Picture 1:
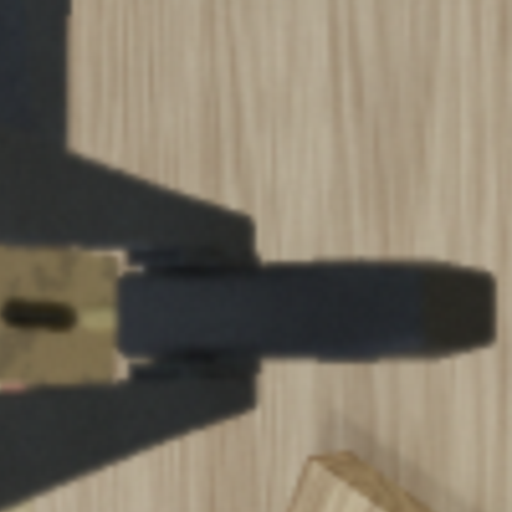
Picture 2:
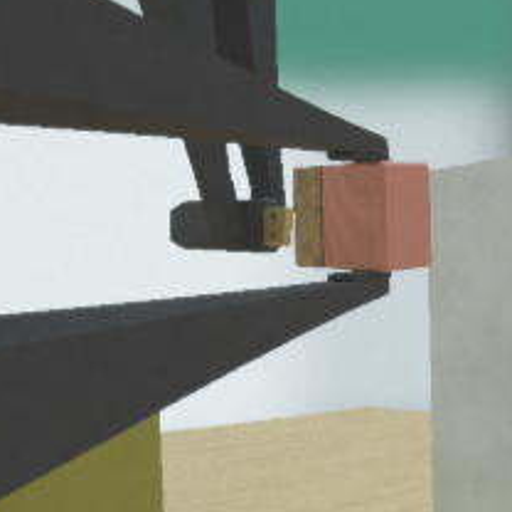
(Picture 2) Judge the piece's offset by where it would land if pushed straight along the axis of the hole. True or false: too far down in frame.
True
